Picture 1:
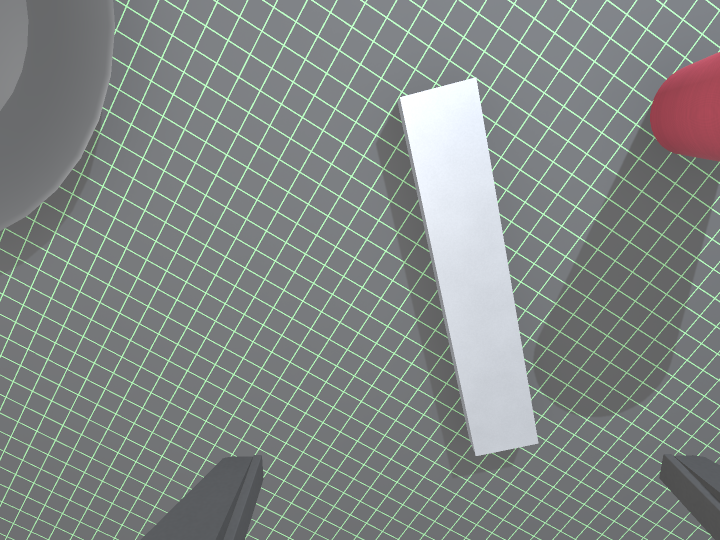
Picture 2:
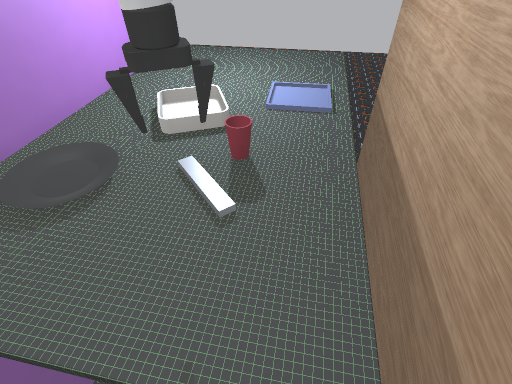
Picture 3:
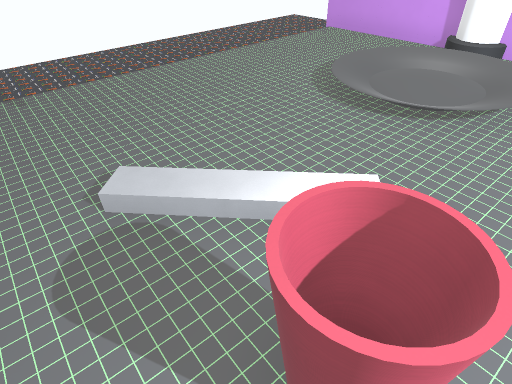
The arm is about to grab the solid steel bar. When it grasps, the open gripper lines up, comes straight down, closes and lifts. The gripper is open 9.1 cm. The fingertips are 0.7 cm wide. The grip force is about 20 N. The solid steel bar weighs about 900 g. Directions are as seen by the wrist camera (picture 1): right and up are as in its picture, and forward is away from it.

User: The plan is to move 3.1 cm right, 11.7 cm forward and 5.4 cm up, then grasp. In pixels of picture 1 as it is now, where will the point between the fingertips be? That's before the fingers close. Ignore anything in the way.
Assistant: [470, 251]

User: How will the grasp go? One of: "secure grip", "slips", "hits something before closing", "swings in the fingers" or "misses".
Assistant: misses
